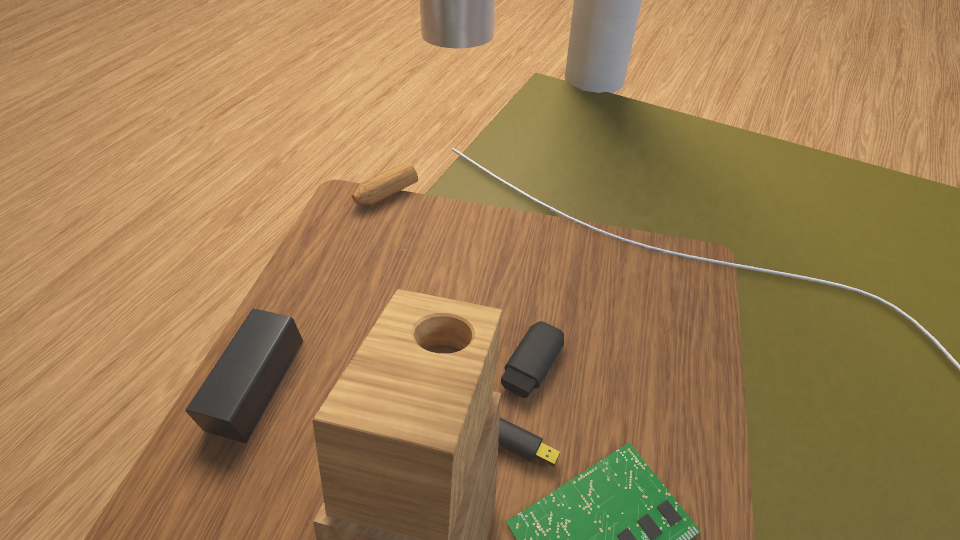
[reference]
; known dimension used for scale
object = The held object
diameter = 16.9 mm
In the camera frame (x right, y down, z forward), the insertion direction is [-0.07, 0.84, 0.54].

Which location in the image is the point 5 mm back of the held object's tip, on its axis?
(457, 12)
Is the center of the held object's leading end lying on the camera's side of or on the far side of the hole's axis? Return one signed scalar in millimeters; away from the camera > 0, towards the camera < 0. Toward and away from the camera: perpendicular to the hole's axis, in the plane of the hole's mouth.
4
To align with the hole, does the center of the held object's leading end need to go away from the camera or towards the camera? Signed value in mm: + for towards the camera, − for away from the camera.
4
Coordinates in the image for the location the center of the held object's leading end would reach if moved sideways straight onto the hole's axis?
(454, 37)
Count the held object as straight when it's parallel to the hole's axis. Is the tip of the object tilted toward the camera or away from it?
away
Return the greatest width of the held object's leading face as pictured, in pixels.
72 px
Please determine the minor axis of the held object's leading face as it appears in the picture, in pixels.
26 px
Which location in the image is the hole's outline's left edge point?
(413, 331)
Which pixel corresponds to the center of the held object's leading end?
(457, 34)
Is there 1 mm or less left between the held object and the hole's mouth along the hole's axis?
no
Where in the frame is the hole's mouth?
(443, 332)
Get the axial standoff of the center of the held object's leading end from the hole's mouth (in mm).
86 mm
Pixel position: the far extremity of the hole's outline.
(444, 314)
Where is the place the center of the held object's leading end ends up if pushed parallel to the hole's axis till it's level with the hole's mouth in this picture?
(445, 324)
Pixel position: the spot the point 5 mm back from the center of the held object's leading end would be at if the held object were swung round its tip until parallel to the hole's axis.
(458, 11)
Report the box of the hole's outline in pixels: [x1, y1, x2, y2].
[413, 314, 472, 351]
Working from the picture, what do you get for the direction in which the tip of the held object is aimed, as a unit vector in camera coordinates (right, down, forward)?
[-0.01, 0.74, 0.68]
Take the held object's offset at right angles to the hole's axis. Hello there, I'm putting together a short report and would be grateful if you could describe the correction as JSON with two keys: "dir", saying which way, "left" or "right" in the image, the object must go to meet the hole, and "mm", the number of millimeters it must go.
{"dir": "left", "mm": 1}
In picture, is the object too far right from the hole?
Yes
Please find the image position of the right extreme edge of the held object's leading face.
(494, 34)
